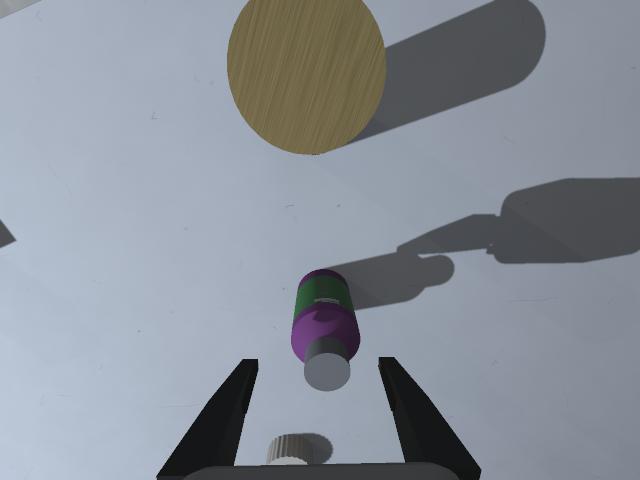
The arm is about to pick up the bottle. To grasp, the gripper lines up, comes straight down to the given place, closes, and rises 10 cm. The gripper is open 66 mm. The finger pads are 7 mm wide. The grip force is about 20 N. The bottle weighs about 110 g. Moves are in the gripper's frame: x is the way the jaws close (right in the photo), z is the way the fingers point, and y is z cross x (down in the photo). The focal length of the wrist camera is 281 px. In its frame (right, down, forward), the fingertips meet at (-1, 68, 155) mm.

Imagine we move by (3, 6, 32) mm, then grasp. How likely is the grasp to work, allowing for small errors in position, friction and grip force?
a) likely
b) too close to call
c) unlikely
b
